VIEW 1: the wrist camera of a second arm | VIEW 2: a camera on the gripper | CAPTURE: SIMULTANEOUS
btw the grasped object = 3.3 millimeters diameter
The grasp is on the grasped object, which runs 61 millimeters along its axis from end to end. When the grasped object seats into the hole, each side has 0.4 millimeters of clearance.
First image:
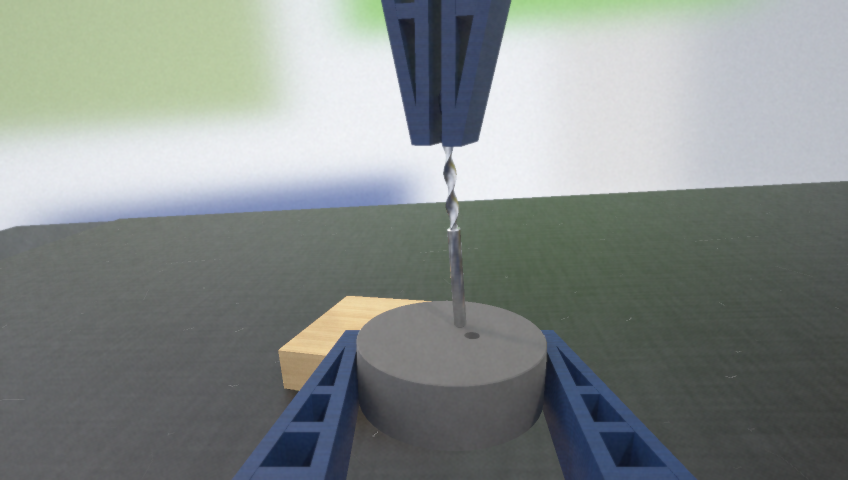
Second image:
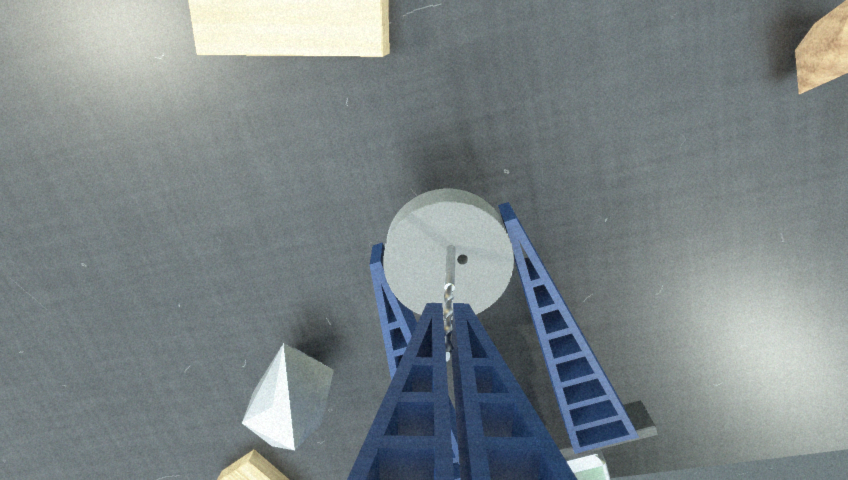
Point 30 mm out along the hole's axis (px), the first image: x=475, y=223
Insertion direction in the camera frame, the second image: [0.00, -0.37, 0.93]
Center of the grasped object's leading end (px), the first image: x=460, y=325
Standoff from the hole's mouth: 0.3 mm
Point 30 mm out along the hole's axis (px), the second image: x=468, y=298
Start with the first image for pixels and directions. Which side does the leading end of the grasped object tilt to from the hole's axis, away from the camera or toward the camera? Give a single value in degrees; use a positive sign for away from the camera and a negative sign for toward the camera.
4
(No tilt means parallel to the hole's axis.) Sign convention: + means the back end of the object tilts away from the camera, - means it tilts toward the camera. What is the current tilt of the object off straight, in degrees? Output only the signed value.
-4
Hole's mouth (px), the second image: x=462, y=259
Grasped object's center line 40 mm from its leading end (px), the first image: x=450, y=180
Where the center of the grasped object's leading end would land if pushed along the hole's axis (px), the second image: x=451, y=248
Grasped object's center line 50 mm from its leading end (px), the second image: x=448, y=330
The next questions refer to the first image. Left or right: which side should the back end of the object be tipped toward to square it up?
Right
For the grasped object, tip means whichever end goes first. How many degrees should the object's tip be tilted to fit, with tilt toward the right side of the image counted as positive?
-4°
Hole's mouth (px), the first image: x=472, y=335
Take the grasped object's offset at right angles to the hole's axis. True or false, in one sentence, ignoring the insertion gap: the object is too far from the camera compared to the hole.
True, it is too far from the camera.
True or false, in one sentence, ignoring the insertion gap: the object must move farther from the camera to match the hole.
False, it must not move farther from the camera.
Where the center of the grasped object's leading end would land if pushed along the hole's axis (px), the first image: x=460, y=326
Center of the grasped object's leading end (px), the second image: x=451, y=248
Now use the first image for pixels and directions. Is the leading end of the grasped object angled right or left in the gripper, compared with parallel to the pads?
Right
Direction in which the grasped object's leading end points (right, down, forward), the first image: [0.08, 0.94, 0.32]
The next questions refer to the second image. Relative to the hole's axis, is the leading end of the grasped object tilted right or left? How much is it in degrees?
Right, 4 degrees
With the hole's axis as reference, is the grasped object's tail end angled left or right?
Left
